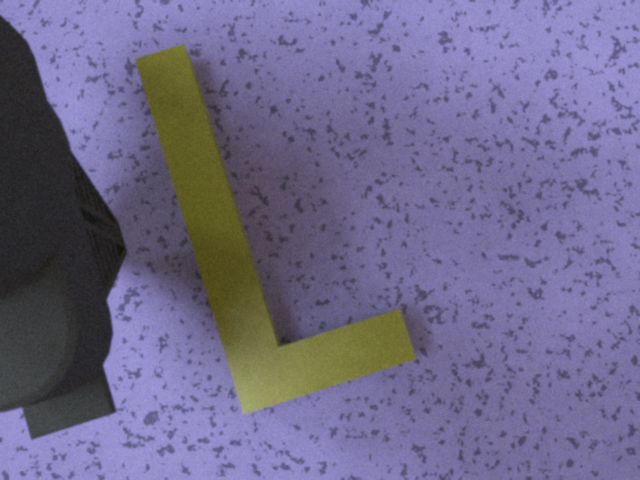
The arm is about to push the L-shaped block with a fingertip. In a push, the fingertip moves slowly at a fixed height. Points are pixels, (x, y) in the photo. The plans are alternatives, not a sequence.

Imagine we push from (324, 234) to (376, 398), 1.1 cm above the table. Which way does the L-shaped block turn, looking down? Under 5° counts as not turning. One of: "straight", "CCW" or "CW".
CW

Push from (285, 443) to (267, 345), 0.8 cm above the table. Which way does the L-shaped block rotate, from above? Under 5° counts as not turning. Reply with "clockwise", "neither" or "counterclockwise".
neither

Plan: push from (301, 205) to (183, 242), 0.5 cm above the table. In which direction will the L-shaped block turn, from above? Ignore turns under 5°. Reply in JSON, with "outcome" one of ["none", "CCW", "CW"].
{"outcome": "CCW"}

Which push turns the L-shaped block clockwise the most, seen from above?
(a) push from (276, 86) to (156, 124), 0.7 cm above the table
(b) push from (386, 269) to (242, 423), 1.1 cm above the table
(b)

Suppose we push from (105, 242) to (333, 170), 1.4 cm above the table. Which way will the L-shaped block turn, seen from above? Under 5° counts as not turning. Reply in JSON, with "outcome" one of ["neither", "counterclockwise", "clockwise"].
{"outcome": "clockwise"}
